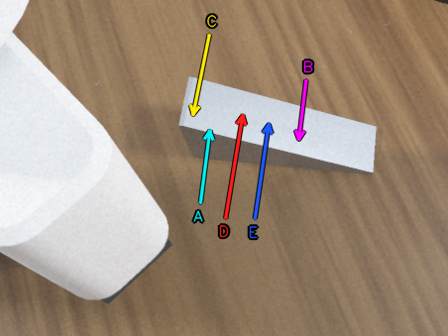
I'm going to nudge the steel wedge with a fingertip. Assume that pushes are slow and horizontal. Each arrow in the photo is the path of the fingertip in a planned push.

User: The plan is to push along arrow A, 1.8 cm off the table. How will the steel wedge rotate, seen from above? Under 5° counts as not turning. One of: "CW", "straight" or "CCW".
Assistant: CW
